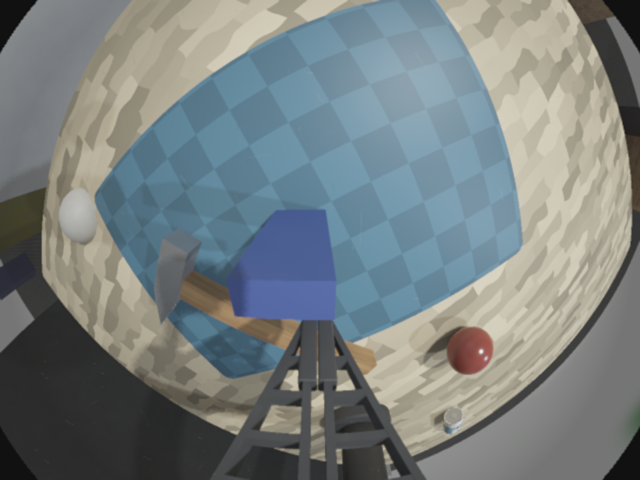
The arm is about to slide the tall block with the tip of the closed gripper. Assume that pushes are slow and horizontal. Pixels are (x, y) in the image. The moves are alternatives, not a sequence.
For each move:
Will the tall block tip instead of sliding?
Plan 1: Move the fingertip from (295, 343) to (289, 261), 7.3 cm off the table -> Yes
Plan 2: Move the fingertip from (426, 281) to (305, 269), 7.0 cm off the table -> Yes
